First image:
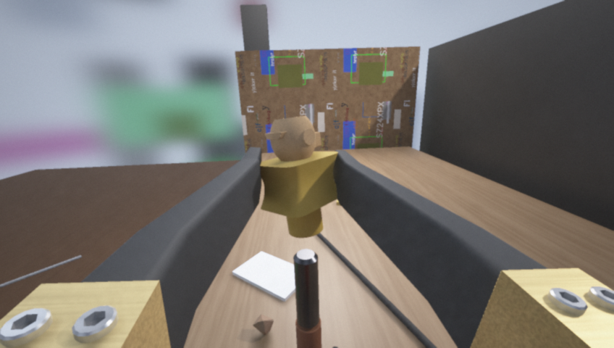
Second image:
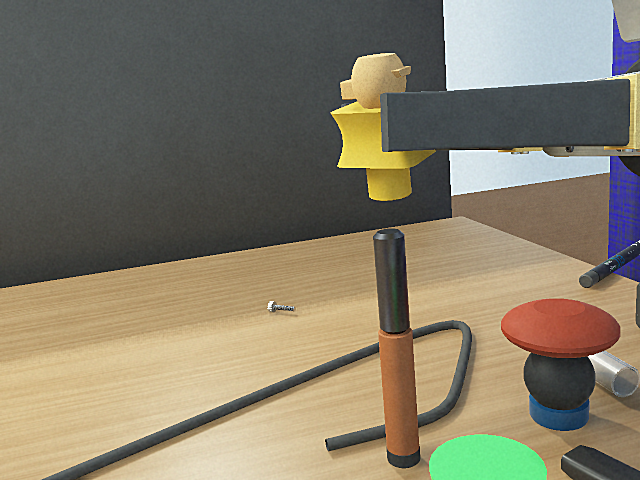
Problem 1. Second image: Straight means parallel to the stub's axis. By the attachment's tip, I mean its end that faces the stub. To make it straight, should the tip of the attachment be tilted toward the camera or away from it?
The tip should be tilted 6.5° toward the camera.
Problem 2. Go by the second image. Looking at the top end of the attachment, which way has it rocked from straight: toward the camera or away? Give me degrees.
Toward the camera, 6.5°
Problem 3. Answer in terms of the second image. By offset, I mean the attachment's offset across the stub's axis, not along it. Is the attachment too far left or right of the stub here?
right
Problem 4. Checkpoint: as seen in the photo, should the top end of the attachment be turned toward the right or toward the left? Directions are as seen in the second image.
right
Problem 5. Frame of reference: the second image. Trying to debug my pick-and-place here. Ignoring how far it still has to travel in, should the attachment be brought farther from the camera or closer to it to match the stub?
Closer
